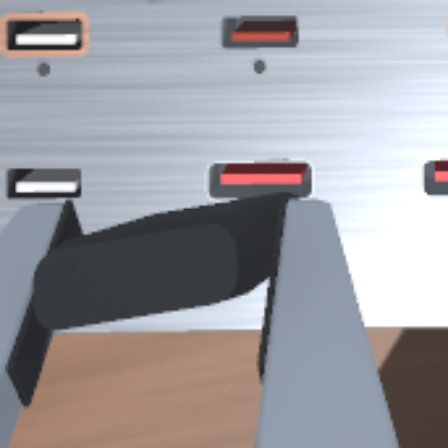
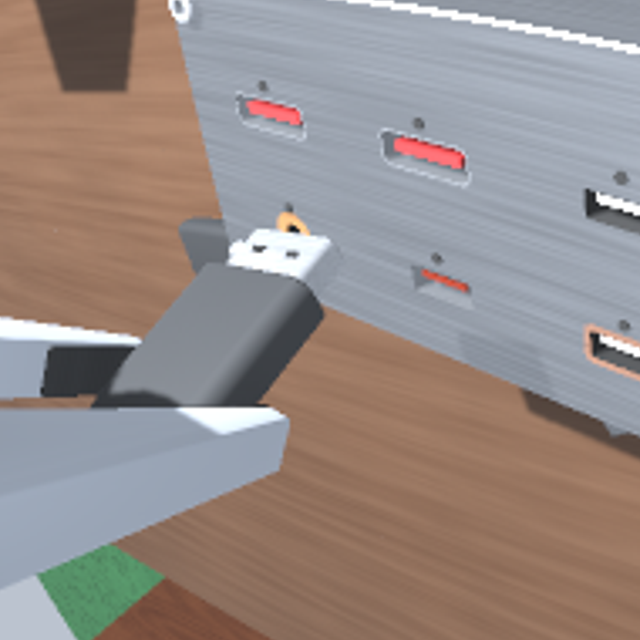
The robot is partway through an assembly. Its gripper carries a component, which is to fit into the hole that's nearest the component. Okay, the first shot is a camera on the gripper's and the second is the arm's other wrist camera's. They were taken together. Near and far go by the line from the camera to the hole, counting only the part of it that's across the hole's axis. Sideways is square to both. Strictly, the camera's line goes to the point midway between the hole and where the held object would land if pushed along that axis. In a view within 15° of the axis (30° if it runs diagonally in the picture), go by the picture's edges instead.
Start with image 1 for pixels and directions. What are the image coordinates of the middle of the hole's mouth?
[260, 180]
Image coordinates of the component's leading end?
[238, 228]
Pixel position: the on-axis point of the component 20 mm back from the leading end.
[195, 248]
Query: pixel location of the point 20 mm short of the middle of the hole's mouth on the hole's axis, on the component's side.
[236, 229]
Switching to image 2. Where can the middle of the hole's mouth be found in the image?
[423, 156]
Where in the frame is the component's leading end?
[300, 245]
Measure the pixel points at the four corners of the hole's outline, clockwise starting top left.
[380, 128], [465, 151], [469, 186], [385, 161]
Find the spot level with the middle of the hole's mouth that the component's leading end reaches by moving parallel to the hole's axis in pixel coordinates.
[418, 168]
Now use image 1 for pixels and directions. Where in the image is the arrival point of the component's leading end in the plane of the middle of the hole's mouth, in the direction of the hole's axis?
[268, 166]
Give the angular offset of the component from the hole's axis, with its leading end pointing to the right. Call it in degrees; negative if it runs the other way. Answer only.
10.3
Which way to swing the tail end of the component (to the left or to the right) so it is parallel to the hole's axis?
Right
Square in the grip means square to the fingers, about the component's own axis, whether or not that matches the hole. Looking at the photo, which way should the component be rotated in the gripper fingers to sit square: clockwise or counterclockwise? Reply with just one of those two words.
clockwise
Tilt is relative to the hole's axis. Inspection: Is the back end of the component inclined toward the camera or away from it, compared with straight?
The back end is inclined 12.2° toward the camera.
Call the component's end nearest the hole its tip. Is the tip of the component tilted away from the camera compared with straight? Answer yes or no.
yes
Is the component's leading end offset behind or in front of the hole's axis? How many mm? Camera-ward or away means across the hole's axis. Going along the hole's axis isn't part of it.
2.7 mm in front
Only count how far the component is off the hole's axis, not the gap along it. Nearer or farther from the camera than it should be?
nearer
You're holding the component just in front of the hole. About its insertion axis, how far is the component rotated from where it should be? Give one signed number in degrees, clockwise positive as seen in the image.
-8.9°
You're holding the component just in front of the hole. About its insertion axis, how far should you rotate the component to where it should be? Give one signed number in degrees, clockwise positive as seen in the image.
+8.9°
